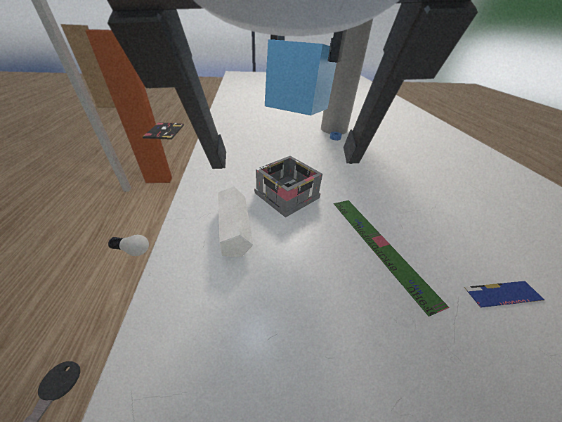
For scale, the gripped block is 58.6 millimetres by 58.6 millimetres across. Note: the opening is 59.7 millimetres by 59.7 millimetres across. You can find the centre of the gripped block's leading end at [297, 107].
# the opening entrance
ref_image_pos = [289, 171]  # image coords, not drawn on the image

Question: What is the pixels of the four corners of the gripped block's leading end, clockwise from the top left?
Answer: [264, 106], [286, 101], [327, 109], [311, 115]
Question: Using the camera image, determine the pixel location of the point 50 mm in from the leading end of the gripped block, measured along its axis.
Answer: [303, 59]
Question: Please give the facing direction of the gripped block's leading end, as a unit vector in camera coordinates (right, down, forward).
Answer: [-0.09, 0.83, 0.55]
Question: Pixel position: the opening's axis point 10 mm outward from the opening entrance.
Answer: [289, 165]
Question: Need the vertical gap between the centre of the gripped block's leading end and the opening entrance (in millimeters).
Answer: 91.7 mm
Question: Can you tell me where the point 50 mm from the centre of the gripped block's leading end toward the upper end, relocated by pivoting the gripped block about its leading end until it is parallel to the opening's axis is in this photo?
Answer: [301, 59]
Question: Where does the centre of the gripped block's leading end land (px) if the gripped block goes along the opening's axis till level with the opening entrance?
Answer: [291, 172]
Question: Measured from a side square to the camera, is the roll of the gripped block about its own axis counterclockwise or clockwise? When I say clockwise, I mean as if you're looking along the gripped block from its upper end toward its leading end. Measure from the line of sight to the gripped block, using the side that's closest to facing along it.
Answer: Clockwise
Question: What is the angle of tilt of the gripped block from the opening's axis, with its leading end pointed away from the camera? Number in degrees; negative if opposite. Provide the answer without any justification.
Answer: -7
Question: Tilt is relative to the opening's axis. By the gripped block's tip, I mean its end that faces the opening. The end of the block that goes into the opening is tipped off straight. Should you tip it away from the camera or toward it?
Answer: away
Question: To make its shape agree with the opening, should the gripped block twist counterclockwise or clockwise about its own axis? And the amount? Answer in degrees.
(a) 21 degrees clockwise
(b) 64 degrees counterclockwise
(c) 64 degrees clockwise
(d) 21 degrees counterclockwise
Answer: a
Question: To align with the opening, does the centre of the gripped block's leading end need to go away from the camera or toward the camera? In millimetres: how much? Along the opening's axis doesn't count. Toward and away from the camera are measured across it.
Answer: Unclear from this view: somewhere between 7.0 mm toward and 5.0 mm away. I'd look again from closer, or from another side.
